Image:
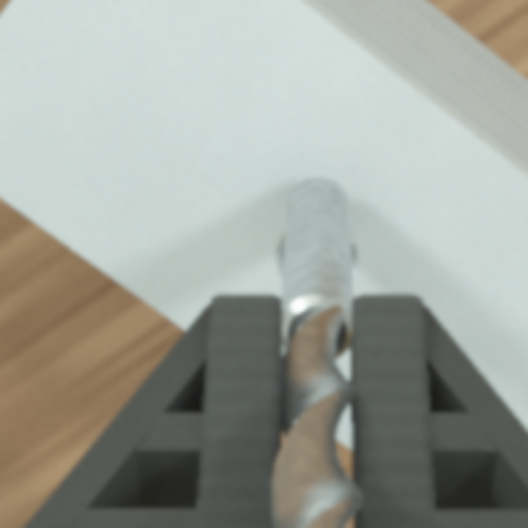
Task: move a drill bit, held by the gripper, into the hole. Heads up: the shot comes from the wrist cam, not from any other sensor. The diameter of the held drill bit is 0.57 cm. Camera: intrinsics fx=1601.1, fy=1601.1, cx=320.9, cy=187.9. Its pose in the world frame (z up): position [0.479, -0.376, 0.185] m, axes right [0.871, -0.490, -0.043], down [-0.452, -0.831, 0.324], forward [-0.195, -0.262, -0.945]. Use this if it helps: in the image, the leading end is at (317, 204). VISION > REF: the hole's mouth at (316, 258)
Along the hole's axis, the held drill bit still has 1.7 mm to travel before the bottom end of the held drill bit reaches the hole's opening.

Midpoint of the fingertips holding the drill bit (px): (316, 329)
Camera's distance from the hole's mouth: 15.1 cm
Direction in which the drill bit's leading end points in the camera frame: [0.00, -0.33, 0.95]
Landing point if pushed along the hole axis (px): (318, 198)
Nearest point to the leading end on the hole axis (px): (315, 265)
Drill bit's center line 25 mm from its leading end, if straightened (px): (303, 313)
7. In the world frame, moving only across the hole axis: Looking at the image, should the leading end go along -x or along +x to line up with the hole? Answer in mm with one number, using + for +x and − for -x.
-3.1
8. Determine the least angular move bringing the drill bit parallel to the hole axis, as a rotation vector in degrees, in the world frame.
[-1, -2, 0]
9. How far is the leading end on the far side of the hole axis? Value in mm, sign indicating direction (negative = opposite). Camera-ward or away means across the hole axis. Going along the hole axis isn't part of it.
-6.0
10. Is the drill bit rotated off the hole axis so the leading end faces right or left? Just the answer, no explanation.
Left
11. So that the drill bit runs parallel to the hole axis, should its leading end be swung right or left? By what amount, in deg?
3° right
